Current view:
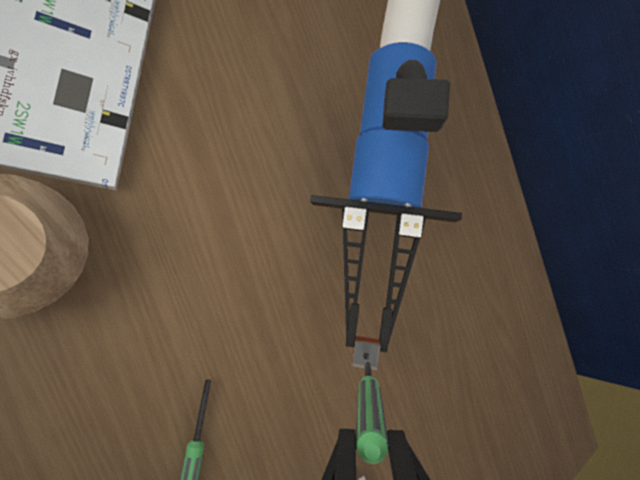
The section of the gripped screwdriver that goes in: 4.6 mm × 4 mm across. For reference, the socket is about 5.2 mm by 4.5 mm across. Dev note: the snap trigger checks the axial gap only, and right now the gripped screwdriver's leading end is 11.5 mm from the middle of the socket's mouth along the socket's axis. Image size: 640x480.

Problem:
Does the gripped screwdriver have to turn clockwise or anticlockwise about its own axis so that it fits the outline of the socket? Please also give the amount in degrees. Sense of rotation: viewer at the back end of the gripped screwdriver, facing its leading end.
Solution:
Can't tell exactly from this view: somewhere between 14 degrees clockwise and 25 degrees anticlockwise. A closer look or another angle would help.
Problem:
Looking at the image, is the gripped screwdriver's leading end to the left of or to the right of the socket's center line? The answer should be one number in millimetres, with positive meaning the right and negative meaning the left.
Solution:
1
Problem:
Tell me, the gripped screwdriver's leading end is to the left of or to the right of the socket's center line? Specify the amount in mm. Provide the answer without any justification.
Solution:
1 mm right
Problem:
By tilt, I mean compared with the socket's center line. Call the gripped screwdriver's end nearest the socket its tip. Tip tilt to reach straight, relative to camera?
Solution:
2° toward the camera.
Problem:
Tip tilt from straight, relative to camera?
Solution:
2° away from the camera.
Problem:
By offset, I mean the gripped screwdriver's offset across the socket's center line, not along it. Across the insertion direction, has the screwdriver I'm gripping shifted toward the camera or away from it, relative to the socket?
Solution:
It has shifted away from the camera.
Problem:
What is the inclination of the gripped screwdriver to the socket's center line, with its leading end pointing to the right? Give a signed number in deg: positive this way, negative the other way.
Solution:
1
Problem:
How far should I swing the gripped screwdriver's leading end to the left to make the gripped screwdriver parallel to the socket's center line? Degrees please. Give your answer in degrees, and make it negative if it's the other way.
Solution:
1
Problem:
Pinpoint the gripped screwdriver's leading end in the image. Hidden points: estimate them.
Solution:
(367,364)
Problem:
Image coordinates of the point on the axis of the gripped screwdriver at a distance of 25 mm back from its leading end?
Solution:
(368,375)
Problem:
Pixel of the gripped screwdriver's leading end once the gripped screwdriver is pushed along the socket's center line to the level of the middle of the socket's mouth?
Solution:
(367,360)
